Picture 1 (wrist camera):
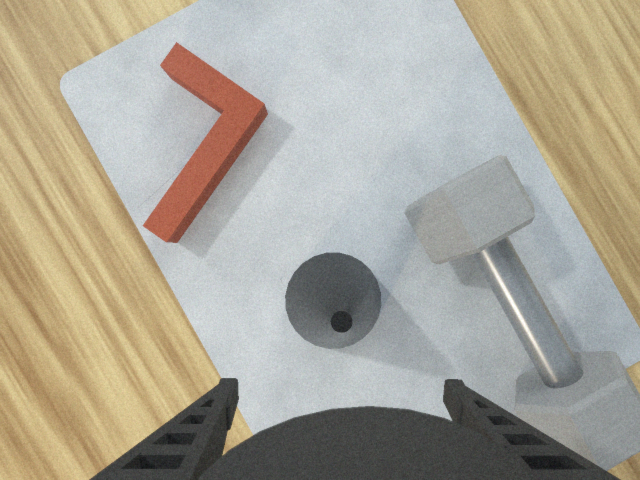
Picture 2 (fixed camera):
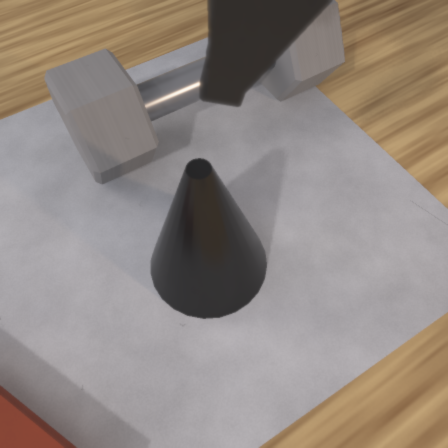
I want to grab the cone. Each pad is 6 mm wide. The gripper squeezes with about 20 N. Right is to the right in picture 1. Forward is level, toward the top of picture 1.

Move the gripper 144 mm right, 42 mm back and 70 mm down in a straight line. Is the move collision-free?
Yes.
